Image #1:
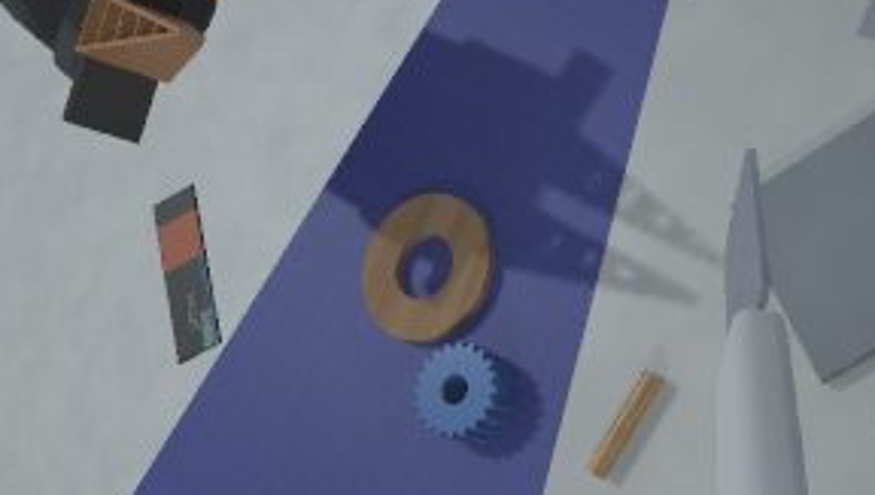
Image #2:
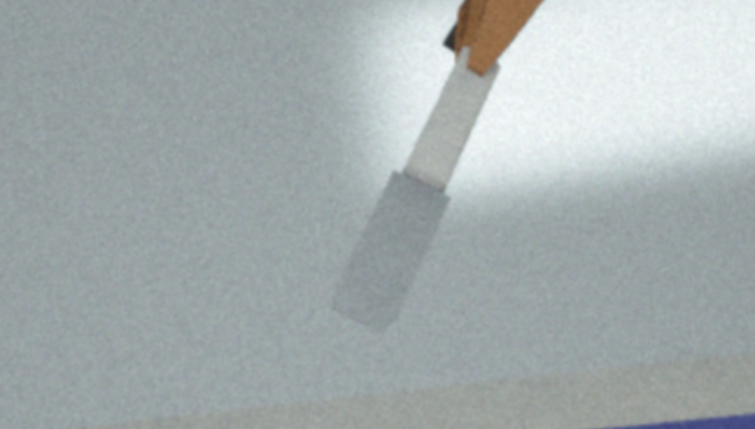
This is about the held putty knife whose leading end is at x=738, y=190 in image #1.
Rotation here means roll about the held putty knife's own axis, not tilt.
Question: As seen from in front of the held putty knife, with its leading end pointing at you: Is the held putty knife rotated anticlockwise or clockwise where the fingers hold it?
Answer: Anticlockwise
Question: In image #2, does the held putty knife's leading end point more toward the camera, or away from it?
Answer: Toward
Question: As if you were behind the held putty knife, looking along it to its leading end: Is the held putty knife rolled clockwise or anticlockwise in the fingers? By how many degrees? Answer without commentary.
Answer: Clockwise, 9°
